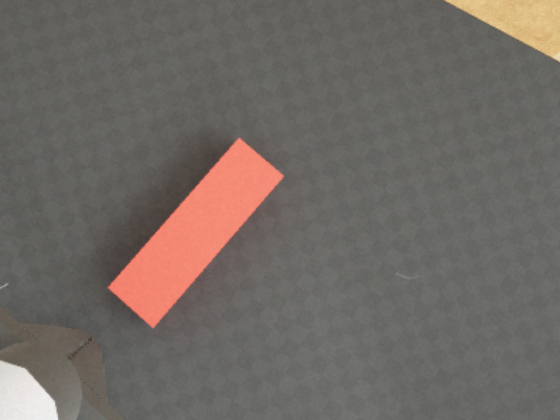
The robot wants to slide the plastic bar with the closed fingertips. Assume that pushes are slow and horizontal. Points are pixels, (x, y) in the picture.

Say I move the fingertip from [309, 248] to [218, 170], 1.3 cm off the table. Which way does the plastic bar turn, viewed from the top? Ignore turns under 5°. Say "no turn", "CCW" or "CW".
CCW
